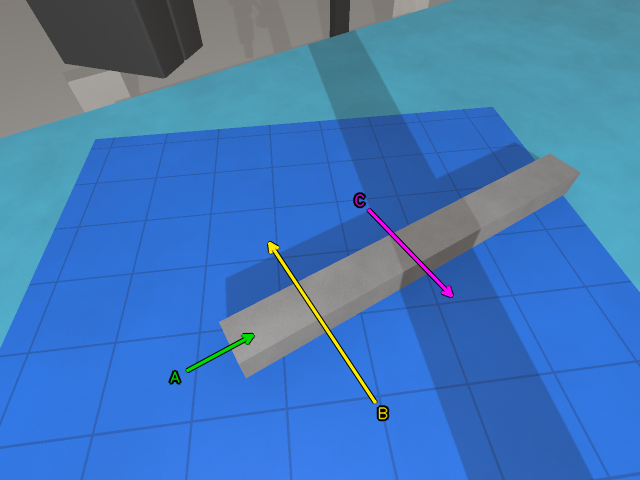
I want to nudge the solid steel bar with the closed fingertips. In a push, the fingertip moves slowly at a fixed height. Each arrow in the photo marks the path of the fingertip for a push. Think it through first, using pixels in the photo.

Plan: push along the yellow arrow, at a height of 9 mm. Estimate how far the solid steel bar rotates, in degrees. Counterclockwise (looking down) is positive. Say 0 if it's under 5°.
Center of mass: [425, 245]
Path: [374, 402] to [269, 243]
Looking along the push, its line passes 80 mm left of the center of mass.
Pushing on the left turns it clockwise.
Answer: -28
